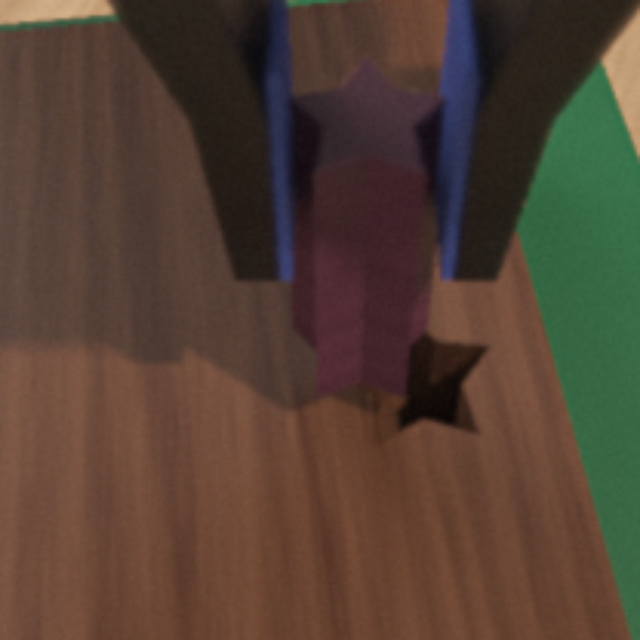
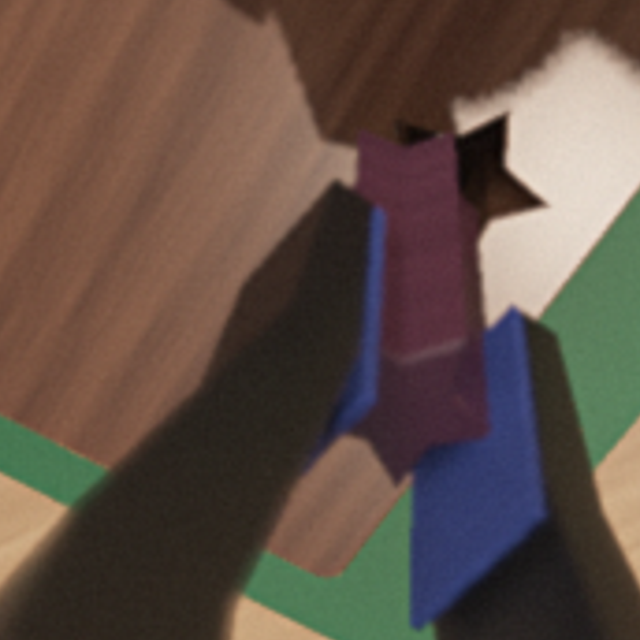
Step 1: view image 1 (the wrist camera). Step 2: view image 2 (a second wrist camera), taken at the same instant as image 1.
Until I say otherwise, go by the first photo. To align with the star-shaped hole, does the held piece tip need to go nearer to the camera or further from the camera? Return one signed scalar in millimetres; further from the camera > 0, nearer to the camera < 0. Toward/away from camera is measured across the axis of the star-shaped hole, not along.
1

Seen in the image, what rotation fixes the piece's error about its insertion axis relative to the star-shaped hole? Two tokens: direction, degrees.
anticlockwise 7

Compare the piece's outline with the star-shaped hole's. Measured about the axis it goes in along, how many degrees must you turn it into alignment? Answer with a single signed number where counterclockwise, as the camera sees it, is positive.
+7 degrees

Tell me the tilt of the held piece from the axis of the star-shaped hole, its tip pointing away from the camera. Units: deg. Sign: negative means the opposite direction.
0

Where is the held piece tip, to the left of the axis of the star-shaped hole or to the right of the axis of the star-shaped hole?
Left
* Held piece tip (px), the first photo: [360, 349]
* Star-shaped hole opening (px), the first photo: [415, 375]
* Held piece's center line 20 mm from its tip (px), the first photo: [364, 233]
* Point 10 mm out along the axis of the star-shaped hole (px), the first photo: [420, 326]
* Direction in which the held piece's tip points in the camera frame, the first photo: [0.02, 0.64, 0.77]
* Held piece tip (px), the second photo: [403, 186]
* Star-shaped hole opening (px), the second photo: [456, 186]
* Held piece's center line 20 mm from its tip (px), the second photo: [401, 295]
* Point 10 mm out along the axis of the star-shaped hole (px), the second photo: [458, 234]
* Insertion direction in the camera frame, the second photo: [0.10, -0.40, 0.91]
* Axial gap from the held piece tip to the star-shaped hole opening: 7 mm
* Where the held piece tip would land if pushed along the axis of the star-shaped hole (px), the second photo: [404, 156]
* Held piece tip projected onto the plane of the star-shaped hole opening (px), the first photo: [359, 381]
